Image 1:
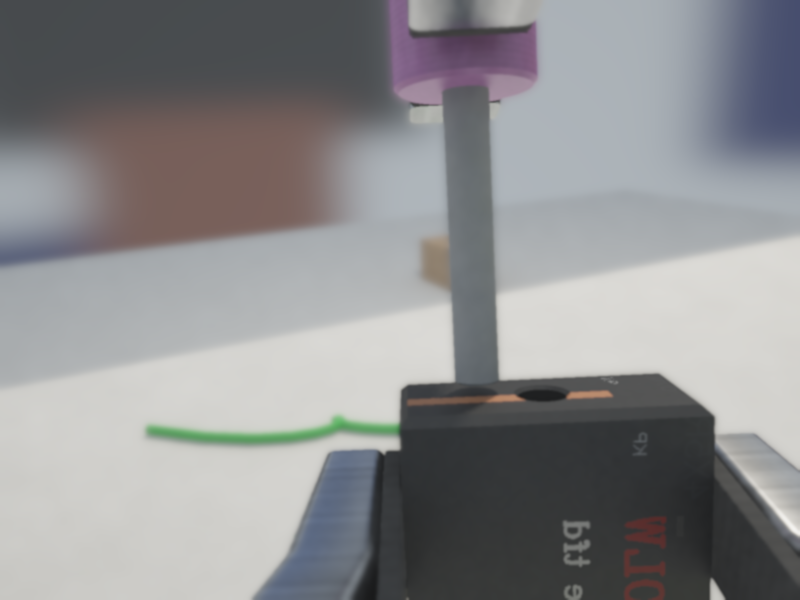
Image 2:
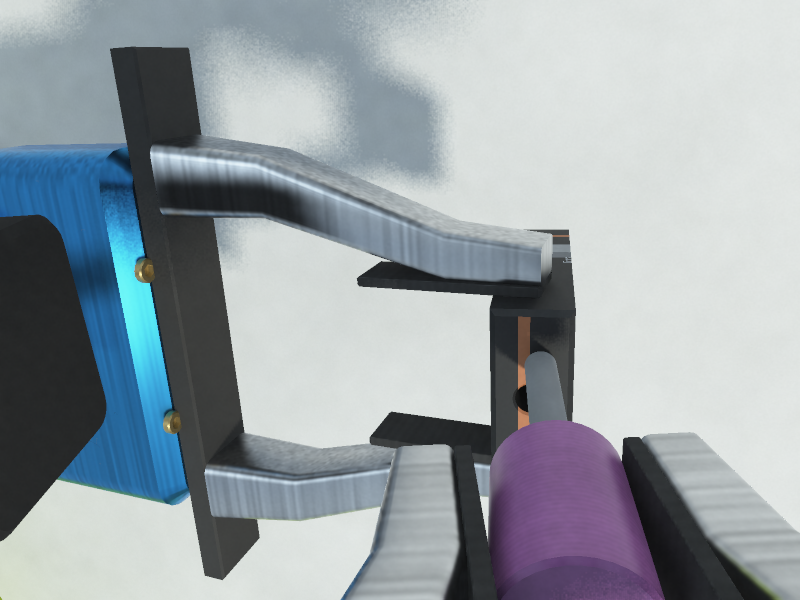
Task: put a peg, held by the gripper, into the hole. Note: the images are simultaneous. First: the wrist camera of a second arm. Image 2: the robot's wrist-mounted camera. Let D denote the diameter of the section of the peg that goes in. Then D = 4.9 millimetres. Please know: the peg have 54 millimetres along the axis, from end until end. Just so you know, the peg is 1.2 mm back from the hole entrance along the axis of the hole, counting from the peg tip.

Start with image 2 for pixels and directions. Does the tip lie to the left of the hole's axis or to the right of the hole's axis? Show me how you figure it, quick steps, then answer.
Tip at [540, 365], hole at [531, 399]
Gap along the axis ≈ 1.2 mm
Pushed straight in, it lands at [540, 362]
Its miss has a component of 7.3 px to the right
Scale that way ≈ 6.35 px/mm
Offset = 7.3 / 6.35 = 1.1 mm
=> Right

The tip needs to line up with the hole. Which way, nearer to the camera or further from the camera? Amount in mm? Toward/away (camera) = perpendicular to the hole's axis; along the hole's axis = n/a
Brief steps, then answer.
Image 2: tip at [540, 365], hole at [531, 399]
Image 1: tip at [477, 381], hole at [542, 393]
Let g be the gap along the axis, d the offset away from image 2's camera, and s the offset to the right in image 2
s ≈ 1.1 mm
In image 2 it looks -5.5 mm out along the axis: 0.46 g + 0.89 d - 0.01 s = -5.5
In image 1 it looks 1.2 mm out along the axis: 0.95 g + 0.04 d + 0.3 s = 1.2
Solving: g = 1.2 mm, d = -6.8 mm
=> 6.8 mm further
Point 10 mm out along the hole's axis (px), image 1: [540, 300]
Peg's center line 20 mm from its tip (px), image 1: [469, 195]
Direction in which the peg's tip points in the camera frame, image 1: [0.05, 0.99, 0.09]
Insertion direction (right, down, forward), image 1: [0.05, 0.99, 0.16]
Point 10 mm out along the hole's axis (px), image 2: [528, 430]
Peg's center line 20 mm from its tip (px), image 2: [549, 428]
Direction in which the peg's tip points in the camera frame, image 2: [0.14, -0.32, 0.94]
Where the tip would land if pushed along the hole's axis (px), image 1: [477, 391]
